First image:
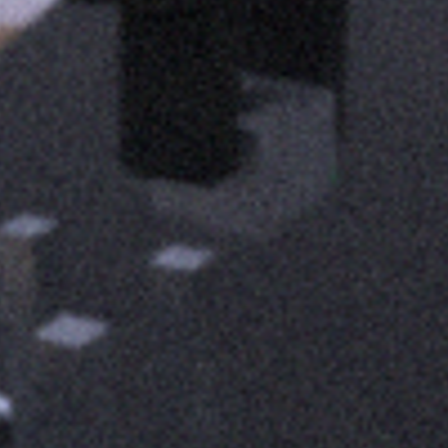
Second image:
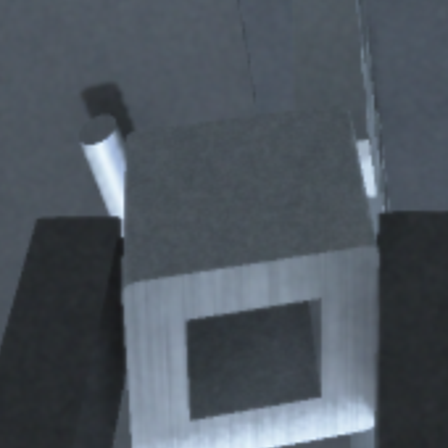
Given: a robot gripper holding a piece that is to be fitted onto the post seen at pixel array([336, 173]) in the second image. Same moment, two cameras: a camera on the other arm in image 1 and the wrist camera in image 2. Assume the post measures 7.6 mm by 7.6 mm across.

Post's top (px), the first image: [183, 257]
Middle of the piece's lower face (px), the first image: [243, 201]
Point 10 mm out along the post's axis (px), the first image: [182, 196]
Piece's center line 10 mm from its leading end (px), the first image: [242, 141]
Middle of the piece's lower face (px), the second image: [241, 203]
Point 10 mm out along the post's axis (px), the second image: [340, 255]
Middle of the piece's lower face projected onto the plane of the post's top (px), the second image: [242, 143]
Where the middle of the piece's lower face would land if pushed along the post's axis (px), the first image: [243, 245]
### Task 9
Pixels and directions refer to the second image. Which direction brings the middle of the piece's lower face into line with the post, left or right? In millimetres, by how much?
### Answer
9.5 mm right
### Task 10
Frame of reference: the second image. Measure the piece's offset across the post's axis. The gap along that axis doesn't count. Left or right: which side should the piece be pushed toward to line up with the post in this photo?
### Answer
right
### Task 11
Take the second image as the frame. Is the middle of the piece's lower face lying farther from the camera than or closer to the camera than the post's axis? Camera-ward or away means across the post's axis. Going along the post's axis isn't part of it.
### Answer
Closer
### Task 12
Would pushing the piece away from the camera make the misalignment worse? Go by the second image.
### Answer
No
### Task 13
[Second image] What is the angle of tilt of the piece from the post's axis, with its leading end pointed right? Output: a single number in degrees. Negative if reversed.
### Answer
-5
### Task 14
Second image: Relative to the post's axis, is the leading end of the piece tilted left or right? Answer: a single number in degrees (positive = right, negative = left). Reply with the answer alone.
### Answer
-5
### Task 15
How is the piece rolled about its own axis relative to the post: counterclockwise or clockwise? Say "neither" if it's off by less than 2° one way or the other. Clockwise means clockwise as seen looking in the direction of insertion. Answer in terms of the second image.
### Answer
Clockwise
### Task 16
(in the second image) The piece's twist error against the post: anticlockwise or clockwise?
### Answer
The twist error is clockwise.
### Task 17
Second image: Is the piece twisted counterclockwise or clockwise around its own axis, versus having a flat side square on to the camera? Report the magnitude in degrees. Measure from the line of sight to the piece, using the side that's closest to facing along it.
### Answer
3° clockwise
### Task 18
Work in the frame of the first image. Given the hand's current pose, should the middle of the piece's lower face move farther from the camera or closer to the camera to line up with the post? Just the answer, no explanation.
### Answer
Closer
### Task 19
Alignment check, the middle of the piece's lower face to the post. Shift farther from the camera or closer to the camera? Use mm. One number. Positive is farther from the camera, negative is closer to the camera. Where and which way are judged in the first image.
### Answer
-4.9
